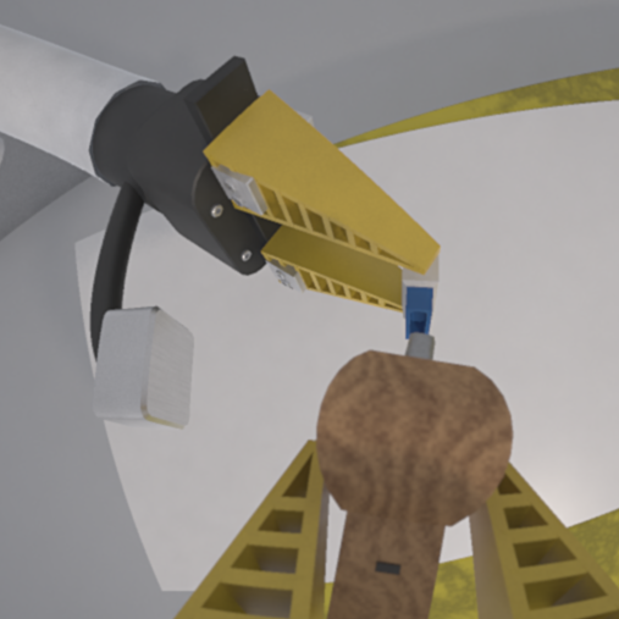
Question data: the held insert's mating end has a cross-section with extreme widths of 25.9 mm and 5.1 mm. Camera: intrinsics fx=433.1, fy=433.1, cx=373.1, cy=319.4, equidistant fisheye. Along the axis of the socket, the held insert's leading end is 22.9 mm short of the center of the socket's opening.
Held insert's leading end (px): (417, 351)
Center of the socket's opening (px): (417, 326)
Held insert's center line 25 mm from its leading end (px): (398, 467)
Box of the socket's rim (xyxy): [409, 311, 427, 338]
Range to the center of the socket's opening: 14.5 cm
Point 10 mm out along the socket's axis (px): (416, 354)
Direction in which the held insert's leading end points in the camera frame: [0.17, -0.92, 0.34]
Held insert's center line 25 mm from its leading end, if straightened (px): (410, 468)
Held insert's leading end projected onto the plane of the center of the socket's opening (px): (420, 258)
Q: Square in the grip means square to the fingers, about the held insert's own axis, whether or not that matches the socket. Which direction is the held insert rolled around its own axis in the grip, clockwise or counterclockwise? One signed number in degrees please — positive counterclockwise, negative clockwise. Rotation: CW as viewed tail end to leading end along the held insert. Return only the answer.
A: 0
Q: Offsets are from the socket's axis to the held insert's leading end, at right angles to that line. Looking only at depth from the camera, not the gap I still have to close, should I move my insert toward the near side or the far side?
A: Toward the far side.
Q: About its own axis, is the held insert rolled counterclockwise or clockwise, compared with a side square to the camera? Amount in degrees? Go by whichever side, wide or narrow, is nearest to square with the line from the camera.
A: 3° clockwise
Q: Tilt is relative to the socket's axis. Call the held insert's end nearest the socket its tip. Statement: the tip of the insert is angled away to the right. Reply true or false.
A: true
